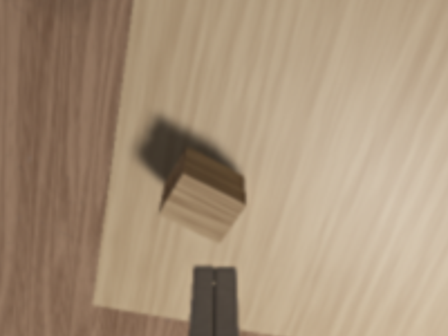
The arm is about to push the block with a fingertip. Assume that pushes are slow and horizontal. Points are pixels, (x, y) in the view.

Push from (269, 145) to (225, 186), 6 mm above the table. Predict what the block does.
It slides, and turns clockwise by about 40° (seen from above).
